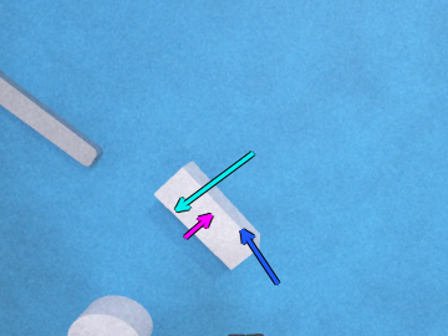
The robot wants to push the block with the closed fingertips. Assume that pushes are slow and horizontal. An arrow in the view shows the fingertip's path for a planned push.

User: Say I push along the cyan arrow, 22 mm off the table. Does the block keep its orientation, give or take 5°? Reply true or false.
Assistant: false
